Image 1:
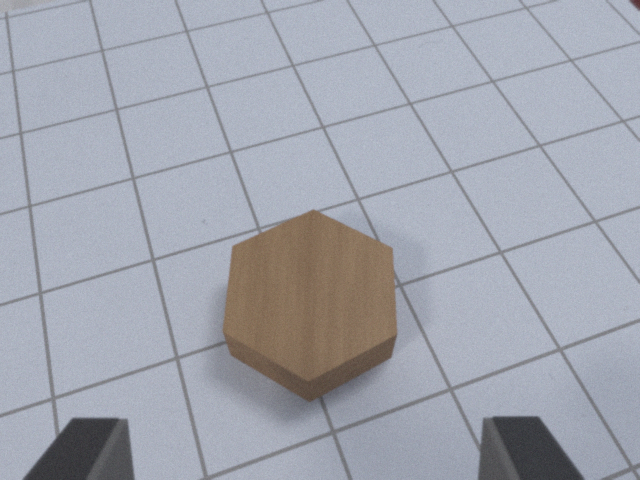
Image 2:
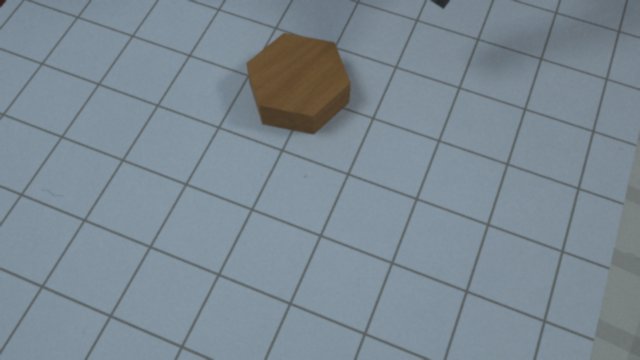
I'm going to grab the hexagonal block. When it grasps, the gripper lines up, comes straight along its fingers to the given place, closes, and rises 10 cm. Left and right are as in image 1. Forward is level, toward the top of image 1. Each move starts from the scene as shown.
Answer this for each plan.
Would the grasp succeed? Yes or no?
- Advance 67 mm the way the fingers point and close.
Yes
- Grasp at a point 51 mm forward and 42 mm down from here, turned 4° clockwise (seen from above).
Yes
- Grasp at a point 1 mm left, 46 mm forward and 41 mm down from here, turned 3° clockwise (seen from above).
Yes
